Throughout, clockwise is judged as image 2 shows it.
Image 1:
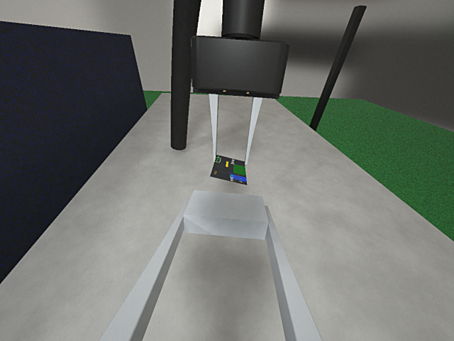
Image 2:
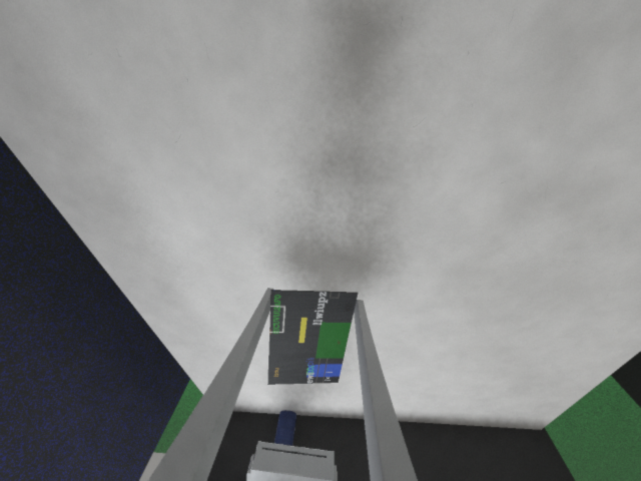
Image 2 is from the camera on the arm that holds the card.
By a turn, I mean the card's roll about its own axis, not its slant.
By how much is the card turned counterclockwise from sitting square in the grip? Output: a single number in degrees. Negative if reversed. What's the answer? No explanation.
10
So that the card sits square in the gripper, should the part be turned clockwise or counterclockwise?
clockwise
